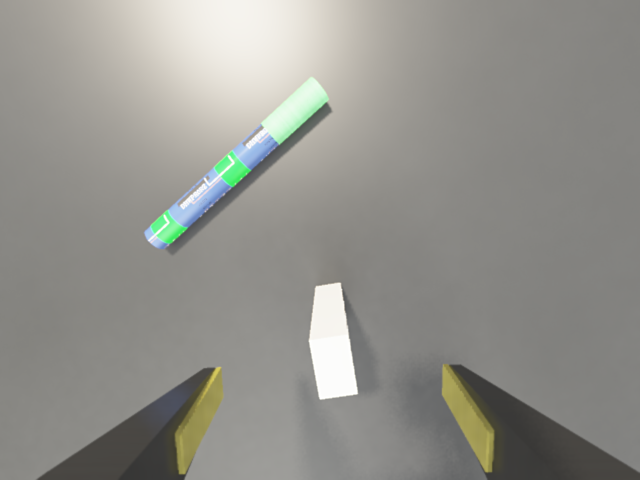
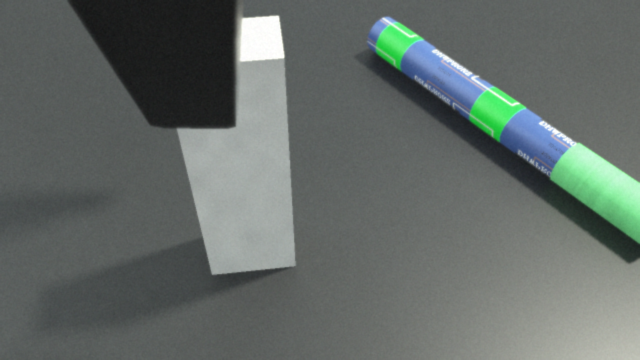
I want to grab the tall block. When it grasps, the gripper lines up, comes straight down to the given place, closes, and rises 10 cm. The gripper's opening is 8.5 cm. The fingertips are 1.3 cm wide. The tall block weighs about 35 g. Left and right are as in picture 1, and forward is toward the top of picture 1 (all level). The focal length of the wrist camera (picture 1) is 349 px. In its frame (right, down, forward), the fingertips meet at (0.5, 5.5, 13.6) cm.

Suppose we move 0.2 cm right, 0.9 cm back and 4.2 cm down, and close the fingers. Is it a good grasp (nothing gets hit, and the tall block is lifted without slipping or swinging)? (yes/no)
yes

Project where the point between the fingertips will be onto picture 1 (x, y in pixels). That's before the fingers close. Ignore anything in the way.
(334, 353)

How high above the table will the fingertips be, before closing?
5.9 cm
